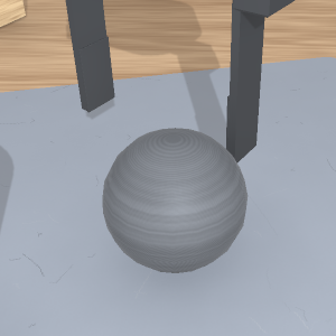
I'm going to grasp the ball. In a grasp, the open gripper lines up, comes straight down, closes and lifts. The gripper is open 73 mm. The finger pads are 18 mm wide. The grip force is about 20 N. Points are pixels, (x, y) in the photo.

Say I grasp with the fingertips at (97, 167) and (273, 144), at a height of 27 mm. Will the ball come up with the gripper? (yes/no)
no
